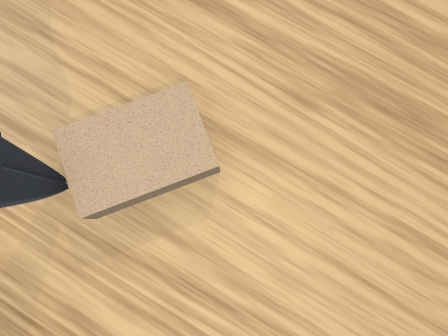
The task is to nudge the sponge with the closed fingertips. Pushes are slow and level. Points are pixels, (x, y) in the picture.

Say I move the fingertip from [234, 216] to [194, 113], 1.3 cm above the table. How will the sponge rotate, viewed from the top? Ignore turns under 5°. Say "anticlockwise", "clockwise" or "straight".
anticlockwise

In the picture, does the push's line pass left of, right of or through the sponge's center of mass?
Right of it

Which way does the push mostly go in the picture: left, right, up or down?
up
